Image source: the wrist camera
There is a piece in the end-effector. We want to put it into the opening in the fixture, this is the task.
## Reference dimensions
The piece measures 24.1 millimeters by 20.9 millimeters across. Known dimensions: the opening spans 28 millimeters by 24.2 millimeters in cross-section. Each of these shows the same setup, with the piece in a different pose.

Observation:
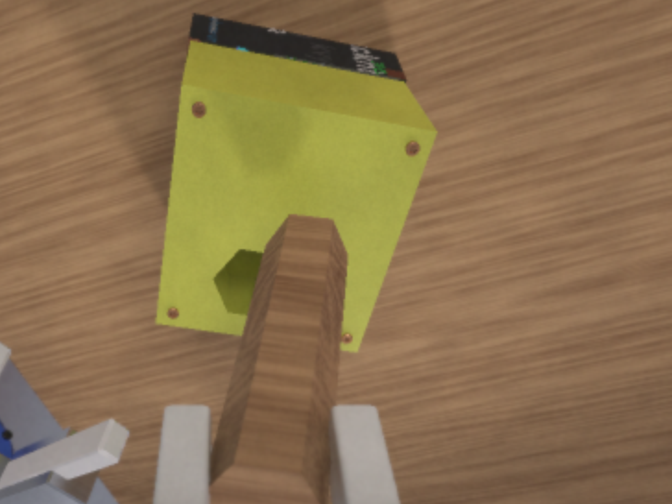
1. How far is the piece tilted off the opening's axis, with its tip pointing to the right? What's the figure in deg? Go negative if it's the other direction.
10
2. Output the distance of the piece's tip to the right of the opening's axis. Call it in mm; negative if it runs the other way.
17
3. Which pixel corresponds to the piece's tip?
(306, 249)
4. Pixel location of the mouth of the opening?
(254, 285)
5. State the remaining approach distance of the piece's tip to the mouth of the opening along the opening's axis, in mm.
20 mm

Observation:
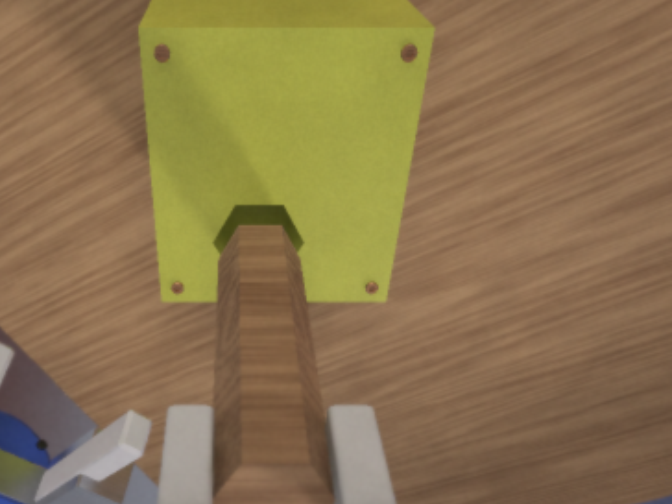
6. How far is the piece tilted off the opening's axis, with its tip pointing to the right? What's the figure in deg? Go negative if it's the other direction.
0
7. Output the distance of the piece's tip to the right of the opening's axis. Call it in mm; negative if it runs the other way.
0
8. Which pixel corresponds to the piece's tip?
(259, 258)
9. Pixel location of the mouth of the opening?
(258, 242)
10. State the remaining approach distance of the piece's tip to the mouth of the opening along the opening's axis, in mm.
10 mm

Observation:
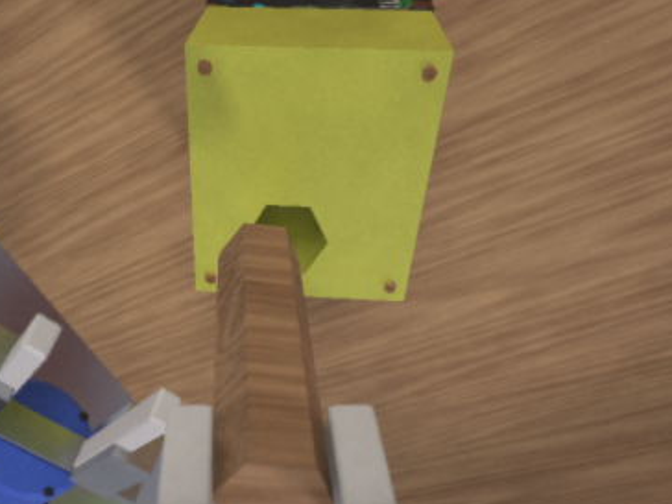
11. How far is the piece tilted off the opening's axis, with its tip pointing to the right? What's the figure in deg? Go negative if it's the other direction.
-6
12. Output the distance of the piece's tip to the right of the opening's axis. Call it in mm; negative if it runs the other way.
-8
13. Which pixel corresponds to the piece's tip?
(259, 258)
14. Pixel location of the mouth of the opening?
(286, 240)
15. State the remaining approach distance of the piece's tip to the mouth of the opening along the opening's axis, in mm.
28 mm

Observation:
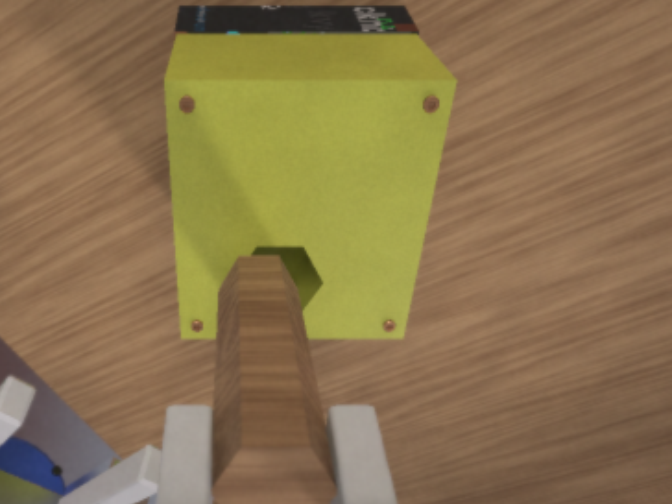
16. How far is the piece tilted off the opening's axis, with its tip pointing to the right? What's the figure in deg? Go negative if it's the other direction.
-1
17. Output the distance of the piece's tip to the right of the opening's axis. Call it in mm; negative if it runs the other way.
-6
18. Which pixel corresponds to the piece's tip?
(258, 289)
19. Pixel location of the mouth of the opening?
(278, 283)
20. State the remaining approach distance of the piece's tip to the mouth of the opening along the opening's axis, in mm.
4 mm

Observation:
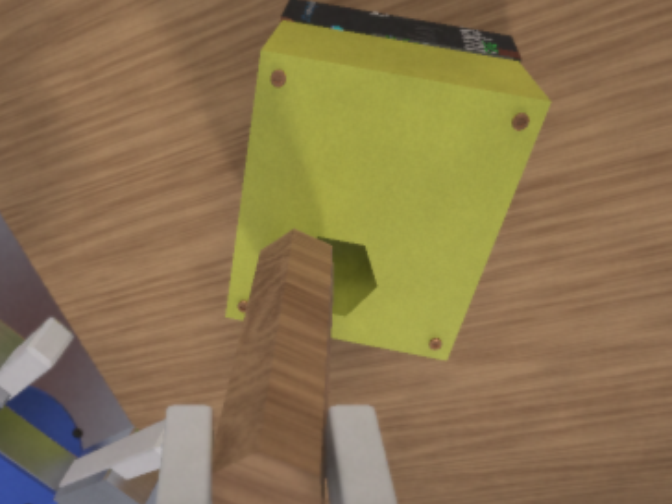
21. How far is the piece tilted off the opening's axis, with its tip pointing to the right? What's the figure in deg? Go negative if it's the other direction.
-2
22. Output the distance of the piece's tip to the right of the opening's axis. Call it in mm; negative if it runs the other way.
-11
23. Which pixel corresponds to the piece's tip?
(297, 267)
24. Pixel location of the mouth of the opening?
(332, 278)
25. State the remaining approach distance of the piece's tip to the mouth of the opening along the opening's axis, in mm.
6 mm

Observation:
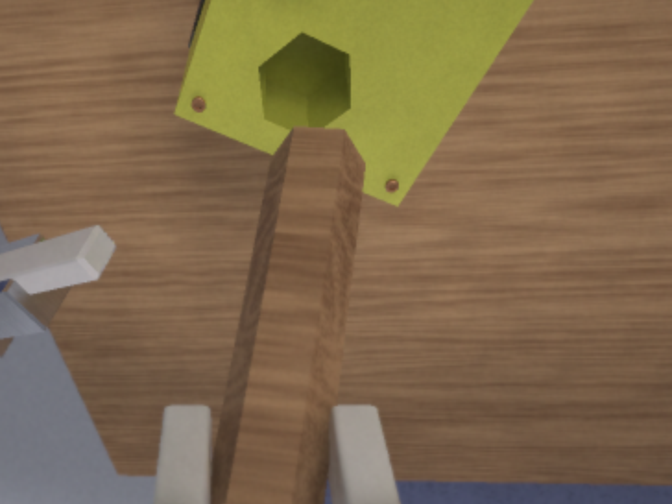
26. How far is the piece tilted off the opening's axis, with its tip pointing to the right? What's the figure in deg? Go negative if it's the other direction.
9
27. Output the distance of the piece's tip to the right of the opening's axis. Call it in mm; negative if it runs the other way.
2
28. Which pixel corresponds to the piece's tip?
(317, 161)
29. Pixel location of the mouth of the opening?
(305, 88)
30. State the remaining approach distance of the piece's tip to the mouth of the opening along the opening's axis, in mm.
28 mm

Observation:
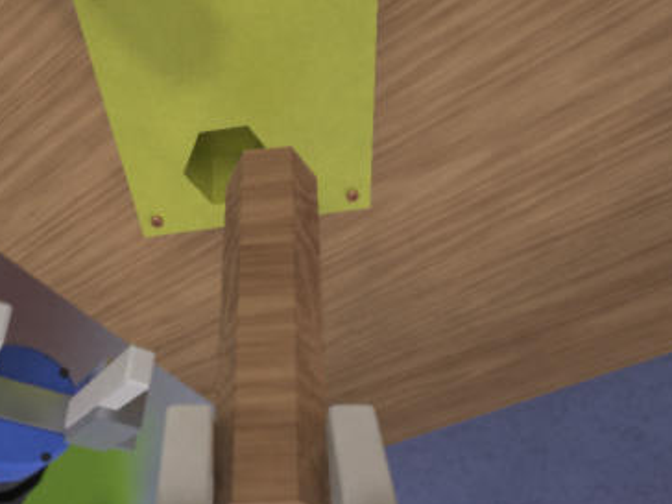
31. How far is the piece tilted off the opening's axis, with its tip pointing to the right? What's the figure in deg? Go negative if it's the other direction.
4
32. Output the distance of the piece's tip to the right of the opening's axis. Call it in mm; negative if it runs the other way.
11
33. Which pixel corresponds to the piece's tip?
(271, 181)
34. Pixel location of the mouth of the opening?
(229, 167)
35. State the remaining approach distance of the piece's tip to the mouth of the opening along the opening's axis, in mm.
24 mm

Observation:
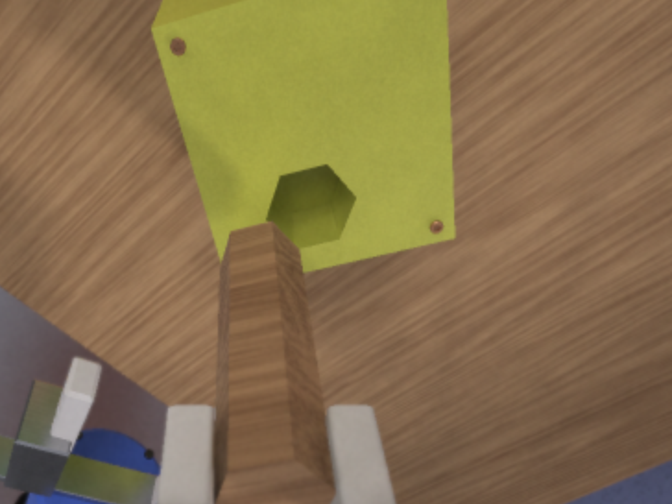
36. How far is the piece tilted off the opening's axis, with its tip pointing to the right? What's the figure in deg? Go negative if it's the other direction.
0
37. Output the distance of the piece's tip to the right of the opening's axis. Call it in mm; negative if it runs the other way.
-17
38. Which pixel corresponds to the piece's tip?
(259, 258)
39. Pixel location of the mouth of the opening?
(310, 208)
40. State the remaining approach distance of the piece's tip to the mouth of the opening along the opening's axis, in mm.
16 mm
